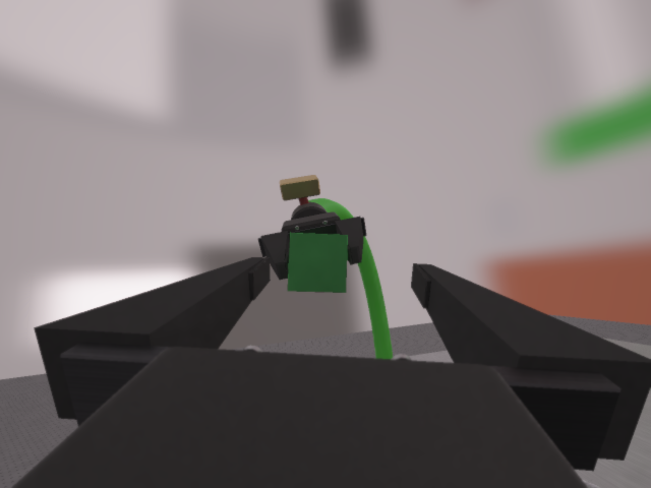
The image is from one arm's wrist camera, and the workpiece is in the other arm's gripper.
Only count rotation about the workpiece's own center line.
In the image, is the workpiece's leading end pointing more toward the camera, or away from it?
Toward

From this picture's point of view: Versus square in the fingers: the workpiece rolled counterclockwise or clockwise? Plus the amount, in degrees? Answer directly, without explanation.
Clockwise, 14 degrees
